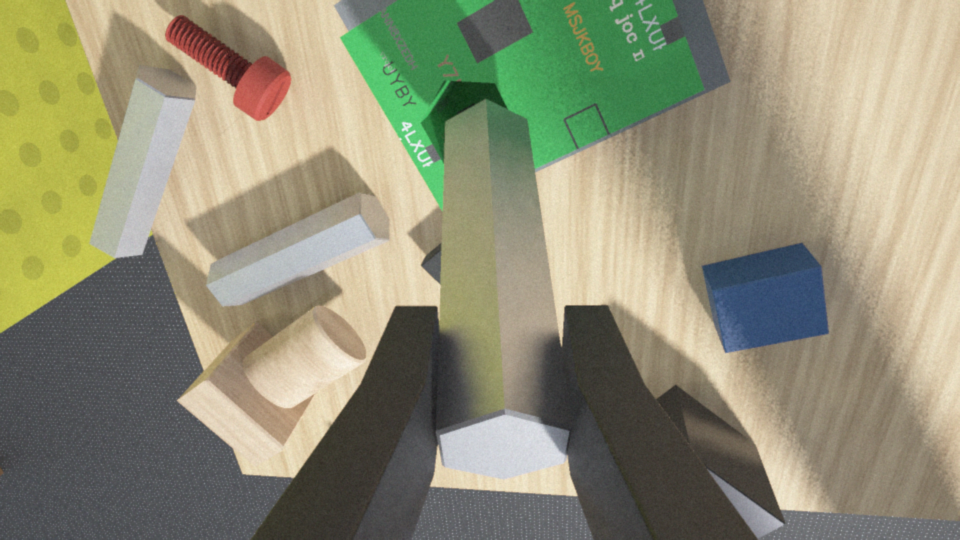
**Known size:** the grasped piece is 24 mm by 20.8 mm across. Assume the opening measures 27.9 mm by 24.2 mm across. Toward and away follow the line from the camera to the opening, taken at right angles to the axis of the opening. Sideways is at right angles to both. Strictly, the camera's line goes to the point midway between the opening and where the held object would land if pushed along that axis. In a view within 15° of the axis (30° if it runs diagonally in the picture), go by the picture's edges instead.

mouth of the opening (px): [468, 126]
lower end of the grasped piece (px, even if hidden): [486, 139]
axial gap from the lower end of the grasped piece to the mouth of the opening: 12 mm
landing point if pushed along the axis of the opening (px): [492, 127]
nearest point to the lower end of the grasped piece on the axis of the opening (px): [461, 137]
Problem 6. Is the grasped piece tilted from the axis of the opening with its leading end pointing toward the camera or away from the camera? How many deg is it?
12° toward
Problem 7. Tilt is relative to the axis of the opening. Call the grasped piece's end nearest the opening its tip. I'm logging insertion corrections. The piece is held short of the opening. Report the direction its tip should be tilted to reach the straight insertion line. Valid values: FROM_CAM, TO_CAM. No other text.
FROM_CAM
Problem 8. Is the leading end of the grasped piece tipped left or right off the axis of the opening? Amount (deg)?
17° left
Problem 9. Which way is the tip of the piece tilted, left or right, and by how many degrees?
Left, 17 degrees
